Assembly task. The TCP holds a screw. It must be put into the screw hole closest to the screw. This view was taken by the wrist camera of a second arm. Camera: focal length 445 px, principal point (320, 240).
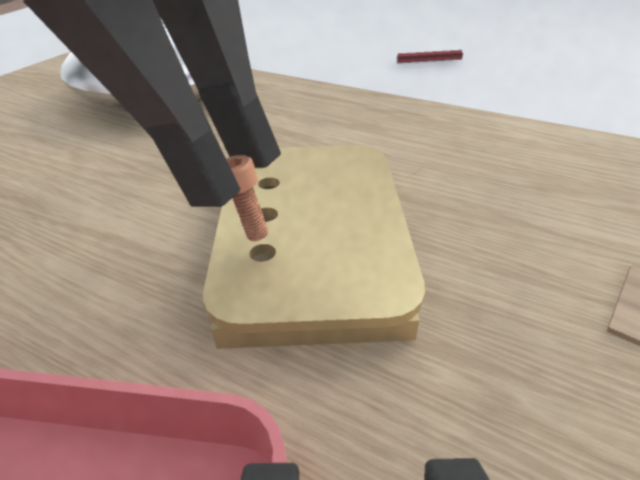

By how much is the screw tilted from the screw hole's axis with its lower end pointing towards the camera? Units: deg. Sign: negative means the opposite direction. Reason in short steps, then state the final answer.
Lower end at (258, 234)
20 mm back along its center line: (240, 185)
If it were straight, that would be at (251, 186)
The difference has a component of 3.0 px further from the camera
At about 1.7 px/mm, that's 3.0 / 1.7 = 1.8 mm
Its top leans asin(1.8 / 20) = 5° that way, so its lower end points nearer to the camera
Final answer: 5
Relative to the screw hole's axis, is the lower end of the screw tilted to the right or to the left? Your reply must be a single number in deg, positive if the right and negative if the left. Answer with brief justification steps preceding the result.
Lower end at (258, 234)
20 mm back along its center line: (240, 185)
If it were straight, that would be at (251, 186)
The difference has a component of 10.9 px to the left
At about 3.16 px/mm, that's 10.9 / 3.16 = 3.4 mm
Its top leans asin(3.4 / 20) = 10° that way, so its lower end points to the right
Final answer: 10
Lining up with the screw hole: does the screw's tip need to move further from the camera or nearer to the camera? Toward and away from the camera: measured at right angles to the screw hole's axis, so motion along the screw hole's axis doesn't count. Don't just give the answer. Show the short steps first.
Lower end at (258, 234), screw hole at (262, 252)
Gap along the axis ≈ 6.7 mm
Pushed straight in, it lands at (260, 249)
Its miss has a component of 3.6 px further from the camera
Scale that way ≈ 1.84 px/mm
Offset = 3.6 / 1.84 = 2.0 mm
Final answer: nearer
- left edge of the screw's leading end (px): (247, 237)
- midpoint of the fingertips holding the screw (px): (238, 179)
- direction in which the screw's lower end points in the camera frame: [0.21, 0.78, 0.59]
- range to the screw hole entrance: 15.9 cm
